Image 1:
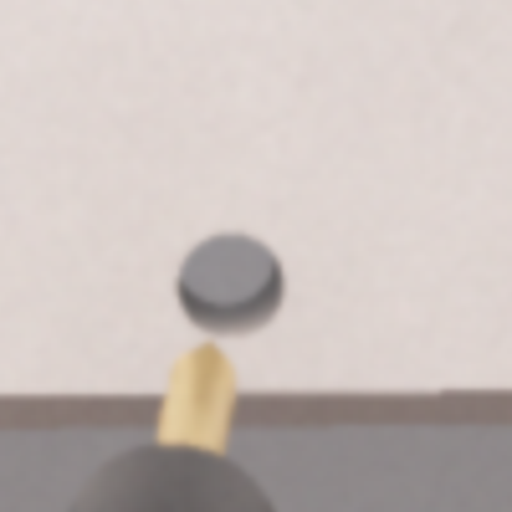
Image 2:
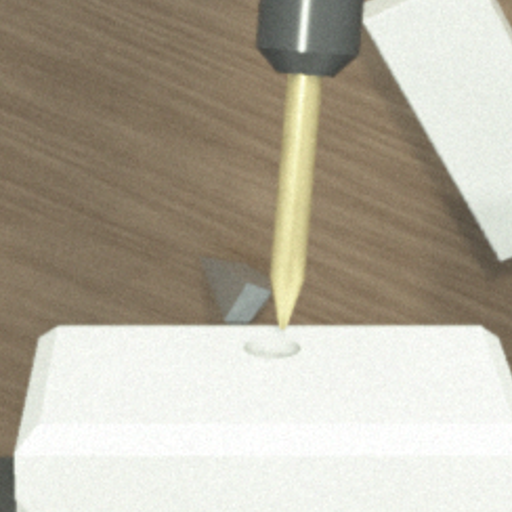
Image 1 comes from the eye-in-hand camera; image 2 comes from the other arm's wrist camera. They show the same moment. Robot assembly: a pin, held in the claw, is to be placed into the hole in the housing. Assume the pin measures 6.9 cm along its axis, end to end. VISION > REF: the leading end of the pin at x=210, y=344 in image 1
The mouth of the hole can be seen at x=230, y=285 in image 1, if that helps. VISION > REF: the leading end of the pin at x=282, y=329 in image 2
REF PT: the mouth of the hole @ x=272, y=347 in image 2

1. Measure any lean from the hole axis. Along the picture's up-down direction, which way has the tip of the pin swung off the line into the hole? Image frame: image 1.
Upward
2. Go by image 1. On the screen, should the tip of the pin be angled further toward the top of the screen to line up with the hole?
No
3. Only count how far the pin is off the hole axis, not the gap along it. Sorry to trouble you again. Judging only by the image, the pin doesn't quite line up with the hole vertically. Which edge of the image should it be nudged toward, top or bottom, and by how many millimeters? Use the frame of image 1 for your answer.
Top, 2.7 mm
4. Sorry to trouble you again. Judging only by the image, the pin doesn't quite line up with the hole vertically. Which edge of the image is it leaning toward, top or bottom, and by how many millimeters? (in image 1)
Bottom, 2.7 mm
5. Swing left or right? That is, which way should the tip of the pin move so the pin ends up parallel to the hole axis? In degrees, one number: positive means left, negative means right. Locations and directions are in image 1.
4.5
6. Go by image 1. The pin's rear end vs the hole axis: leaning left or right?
Left
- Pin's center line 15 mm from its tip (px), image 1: x=187, y=463
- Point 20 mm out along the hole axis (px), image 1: x=240, y=333
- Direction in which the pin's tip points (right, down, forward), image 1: [0.12, -0.35, 0.93]
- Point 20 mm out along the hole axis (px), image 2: x=275, y=124
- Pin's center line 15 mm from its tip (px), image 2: x=297, y=158
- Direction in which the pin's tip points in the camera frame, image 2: [-0.08, 0.99, 0.15]
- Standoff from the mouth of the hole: 0.6 mm
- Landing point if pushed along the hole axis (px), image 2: x=282, y=336
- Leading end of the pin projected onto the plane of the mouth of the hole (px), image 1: x=210, y=343
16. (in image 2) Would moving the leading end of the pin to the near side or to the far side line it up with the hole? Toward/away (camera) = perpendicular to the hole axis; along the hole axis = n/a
Near side
